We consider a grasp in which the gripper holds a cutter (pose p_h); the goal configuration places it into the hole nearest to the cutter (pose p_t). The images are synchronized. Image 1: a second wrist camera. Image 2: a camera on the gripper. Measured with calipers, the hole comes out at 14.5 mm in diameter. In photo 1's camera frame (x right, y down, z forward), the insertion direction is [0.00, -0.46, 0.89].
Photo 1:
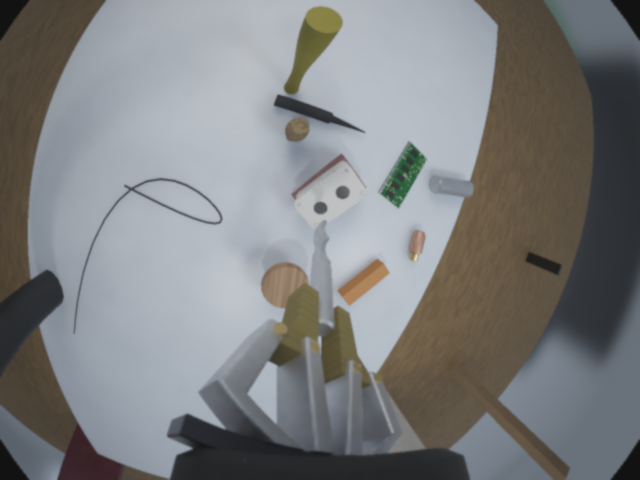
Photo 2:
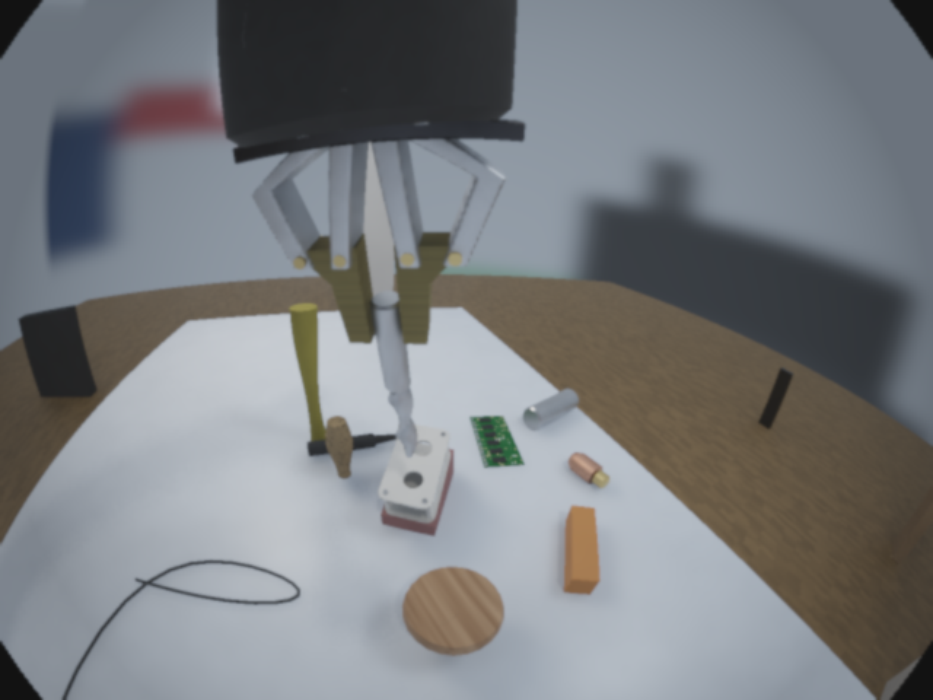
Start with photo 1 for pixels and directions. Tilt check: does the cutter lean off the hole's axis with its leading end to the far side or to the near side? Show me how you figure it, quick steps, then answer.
If it were straight, the cutter would be seen about 24° from end-on
It's seen about 26° from end-on
Its back end leans 26 - 24 = 2° to the far side, so its leading end points to the near side
Final answer: near side
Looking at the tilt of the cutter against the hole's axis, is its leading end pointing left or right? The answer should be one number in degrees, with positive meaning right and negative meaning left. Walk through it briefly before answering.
Leading end at (321, 225)
50 mm back along its center line: (321, 259)
If it were straight, that would be at (322, 257)
The difference has a component of 0.9 px left
At about 1.54 px/mm, that's 0.9 / 1.54 = 0.6 mm
Its back end leans asin(0.6 / 50) = 1° that way, so its leading end points right
Final answer: 1
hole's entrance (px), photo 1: (320, 208)
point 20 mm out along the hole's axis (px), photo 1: (320, 215)
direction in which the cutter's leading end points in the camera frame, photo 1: [0.01, -0.49, 0.87]
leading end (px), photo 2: (408, 449)
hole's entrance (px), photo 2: (413, 479)
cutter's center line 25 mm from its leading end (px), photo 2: (404, 426)
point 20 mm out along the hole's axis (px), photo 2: (410, 465)
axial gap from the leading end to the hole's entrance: 40.3 mm
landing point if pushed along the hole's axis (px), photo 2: (415, 479)
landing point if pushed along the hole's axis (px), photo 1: (321, 209)
